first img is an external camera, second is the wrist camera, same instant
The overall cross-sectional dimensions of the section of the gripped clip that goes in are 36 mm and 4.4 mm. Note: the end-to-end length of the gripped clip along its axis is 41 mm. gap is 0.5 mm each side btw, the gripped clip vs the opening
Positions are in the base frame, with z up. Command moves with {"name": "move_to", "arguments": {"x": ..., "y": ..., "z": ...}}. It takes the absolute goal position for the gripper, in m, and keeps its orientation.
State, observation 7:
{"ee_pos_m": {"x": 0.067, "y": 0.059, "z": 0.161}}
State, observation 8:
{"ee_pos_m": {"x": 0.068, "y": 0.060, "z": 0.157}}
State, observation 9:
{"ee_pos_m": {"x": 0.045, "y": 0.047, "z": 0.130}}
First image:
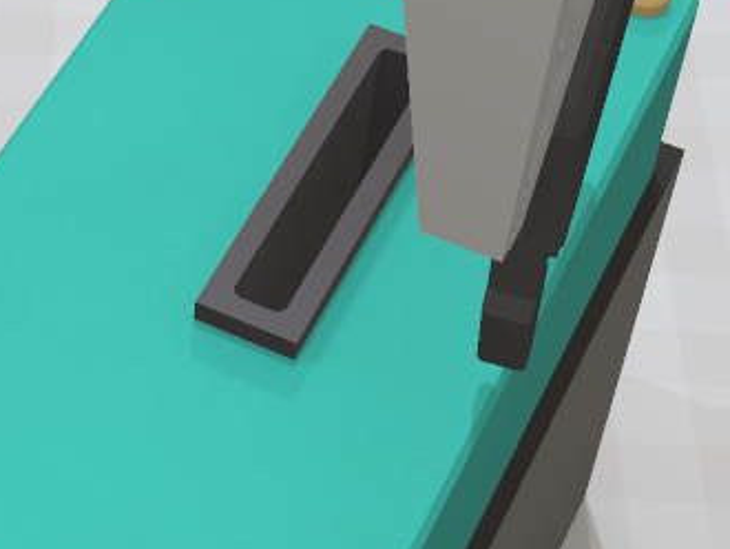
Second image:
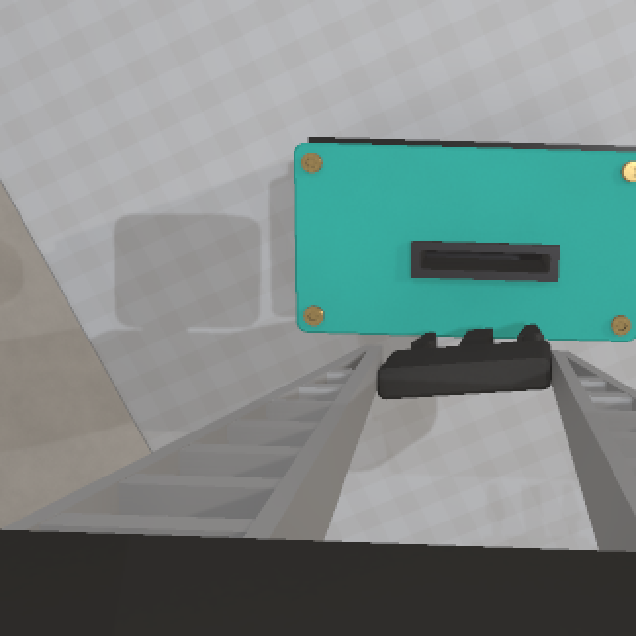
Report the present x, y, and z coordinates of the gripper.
{"x": 0.045, "y": 0.047, "z": 0.130}
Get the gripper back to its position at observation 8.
{"name": "move_to", "arguments": {"x": 0.068, "y": 0.060, "z": 0.157}}
